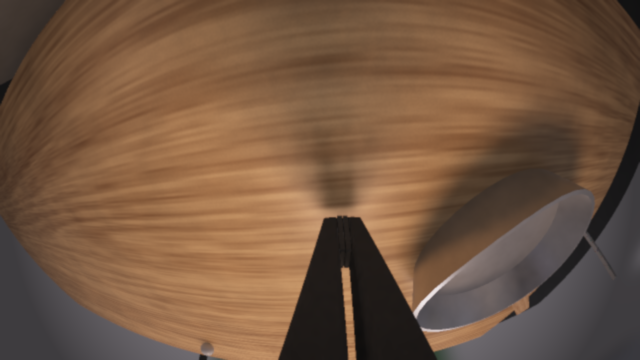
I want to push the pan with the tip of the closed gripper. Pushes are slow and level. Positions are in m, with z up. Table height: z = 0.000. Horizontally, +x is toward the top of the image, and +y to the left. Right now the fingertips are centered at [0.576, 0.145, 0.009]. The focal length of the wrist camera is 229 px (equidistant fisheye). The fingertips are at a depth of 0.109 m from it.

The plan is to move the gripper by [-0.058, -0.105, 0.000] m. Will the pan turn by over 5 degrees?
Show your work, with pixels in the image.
The push goes from [341, 224] to [469, 269].
In the image, it goes mostly right.
The center of mass is at [502, 259].
The push's line passes below the center of mass.
Pushing right, below the center of mass, turns it counterclockwise.
Answer: Yes.

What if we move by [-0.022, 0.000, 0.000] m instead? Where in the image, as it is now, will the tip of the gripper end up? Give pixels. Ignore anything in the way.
[338, 252]
